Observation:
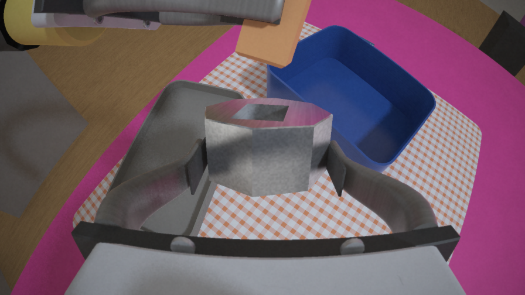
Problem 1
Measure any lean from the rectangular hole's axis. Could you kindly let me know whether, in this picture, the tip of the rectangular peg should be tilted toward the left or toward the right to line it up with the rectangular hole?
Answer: The tip should be tilted toward the right.
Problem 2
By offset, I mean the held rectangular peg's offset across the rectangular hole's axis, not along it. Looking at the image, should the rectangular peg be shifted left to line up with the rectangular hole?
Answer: Yes
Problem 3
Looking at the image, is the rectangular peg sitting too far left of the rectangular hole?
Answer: No
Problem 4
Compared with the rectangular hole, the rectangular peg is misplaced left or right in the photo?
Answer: Right
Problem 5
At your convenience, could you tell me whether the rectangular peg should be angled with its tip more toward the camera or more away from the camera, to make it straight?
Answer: Toward
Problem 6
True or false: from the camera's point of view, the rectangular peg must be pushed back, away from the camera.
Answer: True
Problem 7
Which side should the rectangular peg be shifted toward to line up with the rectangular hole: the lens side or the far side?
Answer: the far side
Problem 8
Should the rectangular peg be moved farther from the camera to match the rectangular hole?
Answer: Yes
